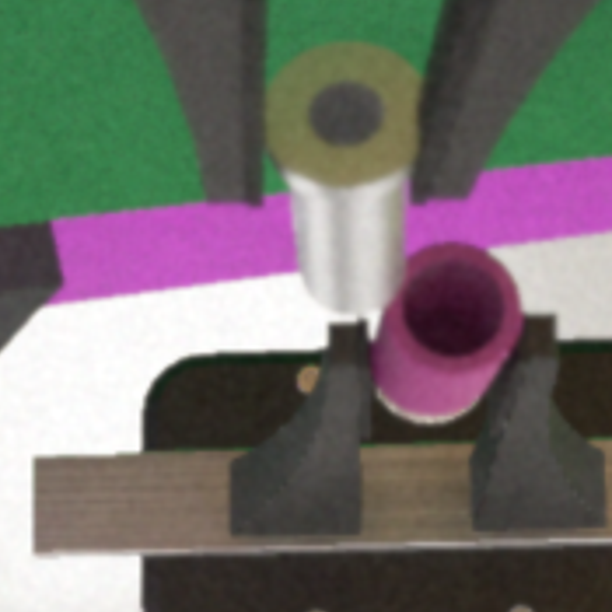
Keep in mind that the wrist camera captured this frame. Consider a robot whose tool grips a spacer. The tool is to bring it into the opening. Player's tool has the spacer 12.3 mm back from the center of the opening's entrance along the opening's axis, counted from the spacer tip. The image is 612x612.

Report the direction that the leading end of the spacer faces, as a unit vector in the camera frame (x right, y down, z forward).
[0.08, 0.32, 0.95]
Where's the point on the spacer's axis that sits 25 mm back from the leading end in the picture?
(346, 119)
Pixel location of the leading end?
(351, 269)
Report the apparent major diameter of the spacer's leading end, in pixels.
105 px
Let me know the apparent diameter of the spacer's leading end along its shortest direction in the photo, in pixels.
94 px
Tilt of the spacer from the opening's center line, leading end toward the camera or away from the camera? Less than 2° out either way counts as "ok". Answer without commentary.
Toward
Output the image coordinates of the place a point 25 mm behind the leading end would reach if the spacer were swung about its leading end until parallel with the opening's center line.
(371, 172)
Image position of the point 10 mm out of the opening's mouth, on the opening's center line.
(466, 278)
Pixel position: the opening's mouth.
(453, 307)
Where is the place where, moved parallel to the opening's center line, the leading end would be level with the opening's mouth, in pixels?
(344, 305)
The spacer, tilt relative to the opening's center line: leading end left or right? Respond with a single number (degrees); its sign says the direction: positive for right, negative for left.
+7
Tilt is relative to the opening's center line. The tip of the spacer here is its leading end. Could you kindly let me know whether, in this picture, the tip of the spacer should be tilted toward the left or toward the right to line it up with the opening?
The tip should be tilted toward the left.
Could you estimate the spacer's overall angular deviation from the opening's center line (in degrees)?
11°
